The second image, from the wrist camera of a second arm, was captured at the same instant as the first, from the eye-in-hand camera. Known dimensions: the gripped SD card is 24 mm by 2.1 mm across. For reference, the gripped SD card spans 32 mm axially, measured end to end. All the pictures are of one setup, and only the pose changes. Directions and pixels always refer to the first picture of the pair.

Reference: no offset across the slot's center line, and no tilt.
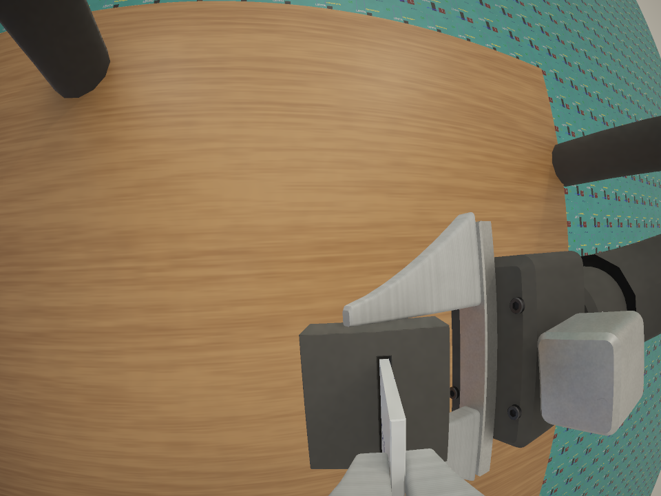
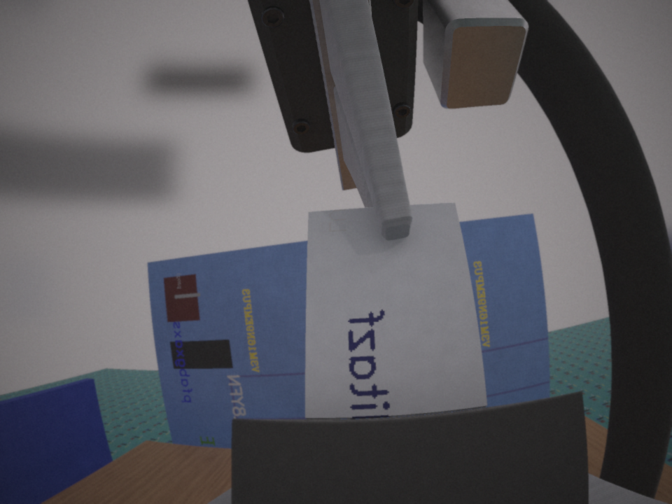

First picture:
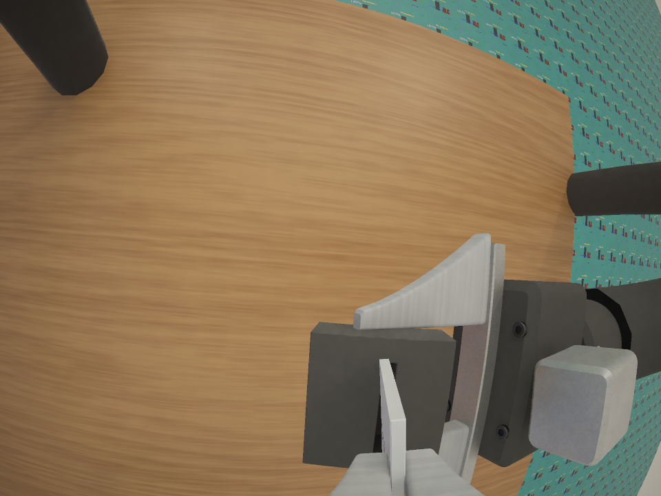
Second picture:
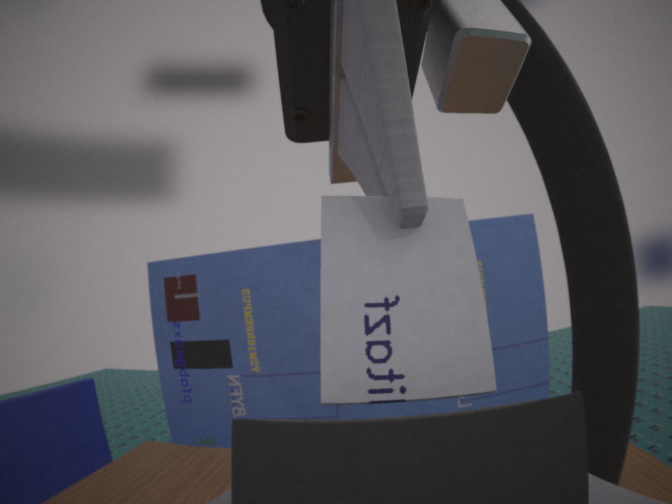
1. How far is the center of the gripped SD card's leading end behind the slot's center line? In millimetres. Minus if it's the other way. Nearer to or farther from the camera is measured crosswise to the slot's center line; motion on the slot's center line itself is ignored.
-2.0
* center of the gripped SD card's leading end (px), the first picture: x=385, y=408

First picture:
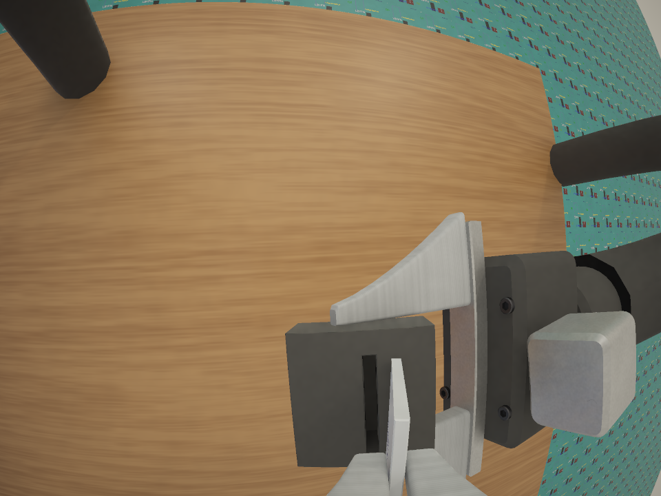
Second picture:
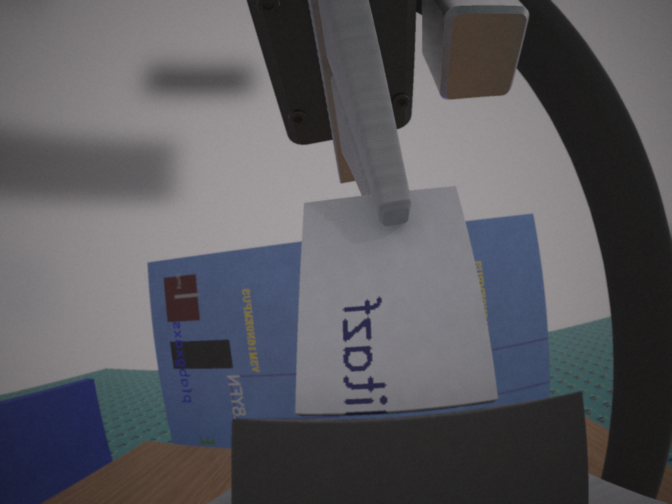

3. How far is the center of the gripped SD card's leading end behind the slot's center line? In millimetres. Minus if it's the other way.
+0.8
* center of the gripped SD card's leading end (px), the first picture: x=393, y=408
